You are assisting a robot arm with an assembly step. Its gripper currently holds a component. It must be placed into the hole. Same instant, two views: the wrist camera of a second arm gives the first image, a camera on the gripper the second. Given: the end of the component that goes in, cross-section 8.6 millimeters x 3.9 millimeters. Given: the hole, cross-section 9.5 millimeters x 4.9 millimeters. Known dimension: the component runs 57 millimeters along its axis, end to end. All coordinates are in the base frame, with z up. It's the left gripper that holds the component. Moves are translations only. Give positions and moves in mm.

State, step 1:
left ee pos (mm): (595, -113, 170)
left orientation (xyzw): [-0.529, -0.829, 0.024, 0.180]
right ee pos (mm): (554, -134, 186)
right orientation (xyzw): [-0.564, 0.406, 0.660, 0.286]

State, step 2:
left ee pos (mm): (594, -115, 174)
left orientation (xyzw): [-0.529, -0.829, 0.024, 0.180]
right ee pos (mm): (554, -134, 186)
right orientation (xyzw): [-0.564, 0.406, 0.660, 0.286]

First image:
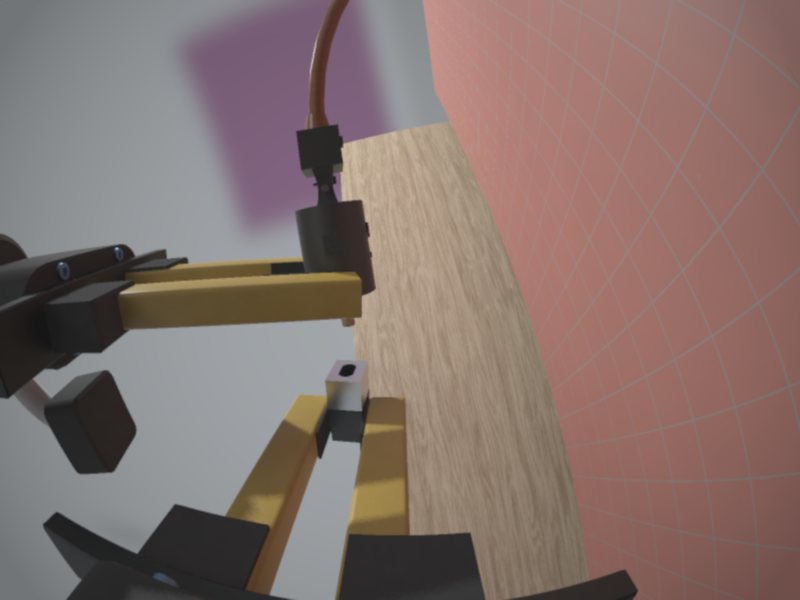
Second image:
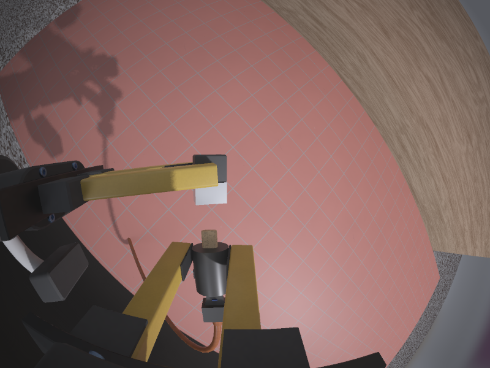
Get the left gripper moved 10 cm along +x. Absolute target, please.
(694, -115, 174)

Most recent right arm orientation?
[-0.564, 0.406, 0.660, 0.286]
